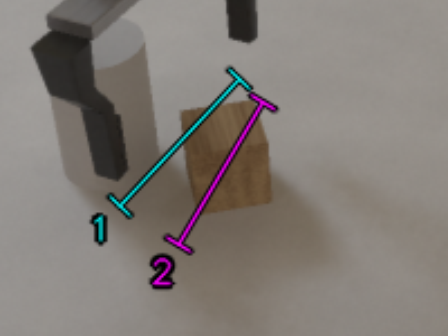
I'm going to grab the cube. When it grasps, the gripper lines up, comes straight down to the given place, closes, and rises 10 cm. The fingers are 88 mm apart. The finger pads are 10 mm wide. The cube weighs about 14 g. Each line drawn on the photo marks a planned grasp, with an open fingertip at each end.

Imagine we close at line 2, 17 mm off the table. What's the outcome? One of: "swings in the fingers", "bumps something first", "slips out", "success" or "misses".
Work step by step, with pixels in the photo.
Open fingertips: (178, 244) and (262, 102)
Way in: clear.
The fingers overlap it by 11 mm from their tips.
Width at the pads: 34 mm
Once gripped, the pads press on it about 10° from head-on.
Weight: about 14 g
Center of mass: (226, 156), 4 mm horizontally from the middle of where it's gripped
The pads can hold that.
Answer: success
